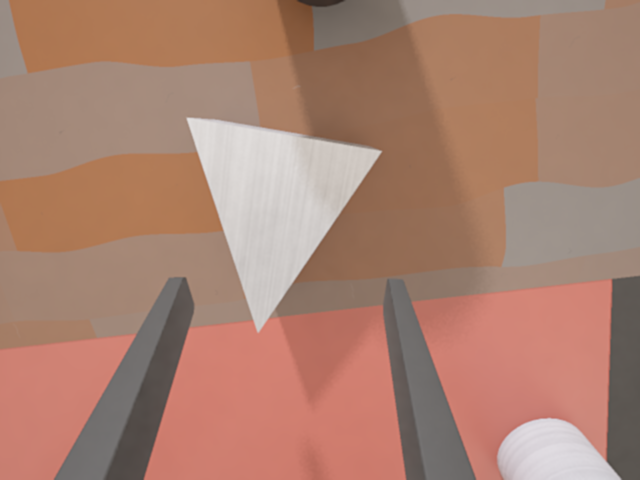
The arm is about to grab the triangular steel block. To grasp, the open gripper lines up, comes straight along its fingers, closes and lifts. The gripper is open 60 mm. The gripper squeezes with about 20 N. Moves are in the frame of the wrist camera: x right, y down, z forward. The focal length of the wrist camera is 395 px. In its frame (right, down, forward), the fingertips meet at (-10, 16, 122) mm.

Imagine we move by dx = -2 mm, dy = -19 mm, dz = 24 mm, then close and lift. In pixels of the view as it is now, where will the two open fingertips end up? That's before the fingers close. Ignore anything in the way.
(207, 231) and (369, 233)

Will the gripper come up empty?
Yes

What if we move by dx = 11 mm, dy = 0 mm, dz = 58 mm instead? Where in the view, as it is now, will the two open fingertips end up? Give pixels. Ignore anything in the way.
(257, 274) and (388, 275)

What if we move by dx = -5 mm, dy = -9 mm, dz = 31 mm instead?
(203, 256) and (359, 257)

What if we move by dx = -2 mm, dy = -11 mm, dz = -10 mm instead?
(172, 258) and (383, 259)
